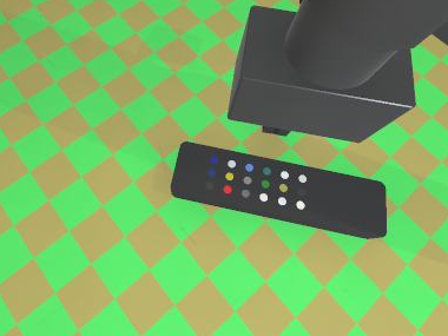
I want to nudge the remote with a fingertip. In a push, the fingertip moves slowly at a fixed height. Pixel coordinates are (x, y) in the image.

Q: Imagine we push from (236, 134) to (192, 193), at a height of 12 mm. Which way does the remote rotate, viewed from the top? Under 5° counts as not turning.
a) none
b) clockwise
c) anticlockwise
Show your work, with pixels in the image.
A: In the image, it goes mostly down.
The center of mass is at (275, 189).
The push's line passes left of the center of mass.
Pushing down, left of the center of mass, turns it counterclockwise.
Answer: c
